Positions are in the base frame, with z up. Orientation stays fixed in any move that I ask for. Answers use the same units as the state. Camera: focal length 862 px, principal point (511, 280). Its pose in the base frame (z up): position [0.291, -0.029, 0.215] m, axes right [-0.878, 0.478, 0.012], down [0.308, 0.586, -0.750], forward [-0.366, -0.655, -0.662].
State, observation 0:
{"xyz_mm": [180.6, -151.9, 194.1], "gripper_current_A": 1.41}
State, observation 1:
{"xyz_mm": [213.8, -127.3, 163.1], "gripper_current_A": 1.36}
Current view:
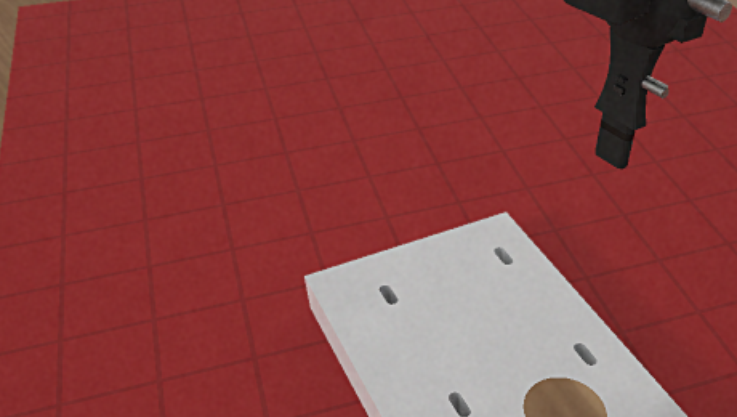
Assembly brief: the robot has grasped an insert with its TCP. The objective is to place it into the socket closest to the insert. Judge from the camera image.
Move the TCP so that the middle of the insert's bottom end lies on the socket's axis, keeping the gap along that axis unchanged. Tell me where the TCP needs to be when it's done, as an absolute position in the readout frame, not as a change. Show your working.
Now at [213.8, -127.3, 163.1]
Move by [-1.6, -3.9, 0.0]
x: 213.8 - 1.6 = 212.2
y: -127.3 - 3.9 = -131.2
z: 163.1 + 0.0 = 163.1
Final answer: [212.2, -131.2, 163.1]

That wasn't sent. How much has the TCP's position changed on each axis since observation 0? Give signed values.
[33.2, 24.6, -31.0]
